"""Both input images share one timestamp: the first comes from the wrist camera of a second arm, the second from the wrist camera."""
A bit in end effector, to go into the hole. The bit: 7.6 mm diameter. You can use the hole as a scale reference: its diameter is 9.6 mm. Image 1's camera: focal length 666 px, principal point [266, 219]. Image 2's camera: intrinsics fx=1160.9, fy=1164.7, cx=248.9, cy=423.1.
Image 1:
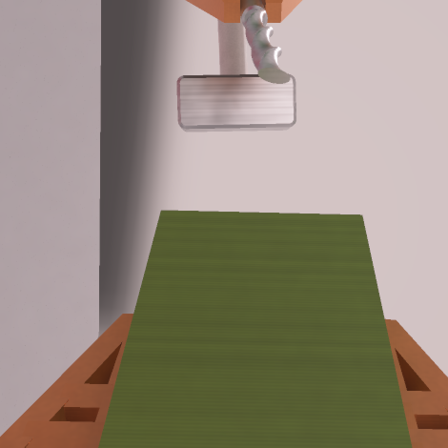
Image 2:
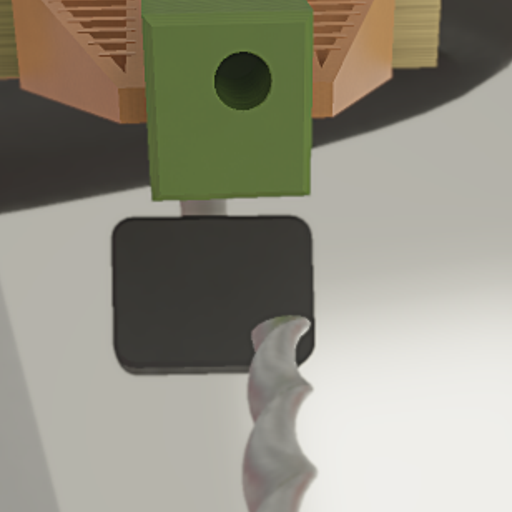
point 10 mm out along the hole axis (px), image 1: [273, 278]
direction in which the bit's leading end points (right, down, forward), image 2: [0.02, -0.45, 0.89]
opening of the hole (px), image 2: [242, 81]
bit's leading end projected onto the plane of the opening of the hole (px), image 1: [275, 231]
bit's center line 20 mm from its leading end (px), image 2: [280, 398]
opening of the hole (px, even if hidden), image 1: [273, 317]
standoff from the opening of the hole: 62 mm
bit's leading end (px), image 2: [280, 329]
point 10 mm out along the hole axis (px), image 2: [247, 96]
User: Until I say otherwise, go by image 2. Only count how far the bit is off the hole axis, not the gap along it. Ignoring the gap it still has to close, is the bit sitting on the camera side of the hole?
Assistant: No
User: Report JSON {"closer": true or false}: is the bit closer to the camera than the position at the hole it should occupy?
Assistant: {"closer": false}
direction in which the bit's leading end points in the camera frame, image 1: [0.10, 0.50, -0.86]
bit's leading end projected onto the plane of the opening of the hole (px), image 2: [243, 177]
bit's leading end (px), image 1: [274, 75]
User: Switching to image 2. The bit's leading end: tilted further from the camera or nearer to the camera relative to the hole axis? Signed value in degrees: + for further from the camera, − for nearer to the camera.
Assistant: 4
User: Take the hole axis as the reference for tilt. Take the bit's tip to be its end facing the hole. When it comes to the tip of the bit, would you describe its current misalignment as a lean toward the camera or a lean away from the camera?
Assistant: Away
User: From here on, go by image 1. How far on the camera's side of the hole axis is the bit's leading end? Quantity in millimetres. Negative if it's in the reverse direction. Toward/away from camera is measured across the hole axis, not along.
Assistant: 16
